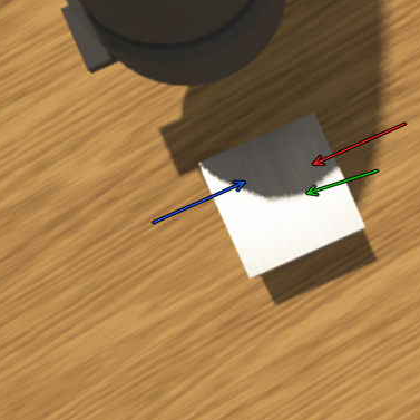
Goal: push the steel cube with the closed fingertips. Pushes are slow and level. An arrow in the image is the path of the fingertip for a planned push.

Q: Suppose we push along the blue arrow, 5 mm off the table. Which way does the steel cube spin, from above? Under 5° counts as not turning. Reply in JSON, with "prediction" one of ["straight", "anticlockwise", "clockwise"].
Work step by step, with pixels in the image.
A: The push goes from (153, 222) to (244, 182).
In the image, it goes mostly right.
The center of mass is at (285, 200). Projected to the push's height, it's at (287, 204).
The push's line passes above the center of mass.
Pushing right, above the center of mass, turns it clockwise.
Answer: {"prediction": "clockwise"}
